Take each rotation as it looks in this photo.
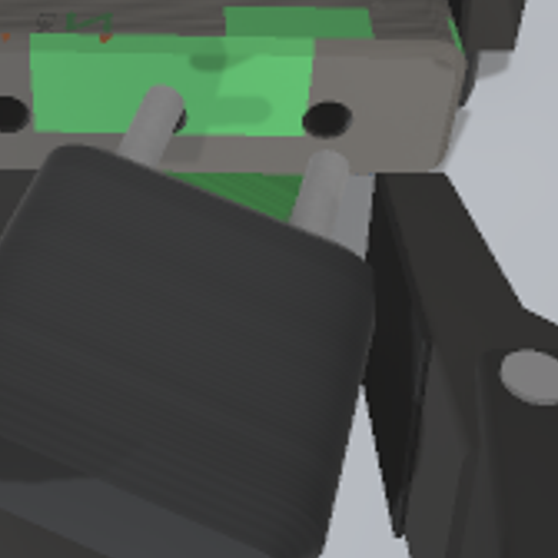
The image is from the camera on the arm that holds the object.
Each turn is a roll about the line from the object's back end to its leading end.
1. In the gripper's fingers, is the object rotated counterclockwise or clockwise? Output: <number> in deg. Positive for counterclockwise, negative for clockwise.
-11
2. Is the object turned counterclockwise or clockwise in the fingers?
clockwise
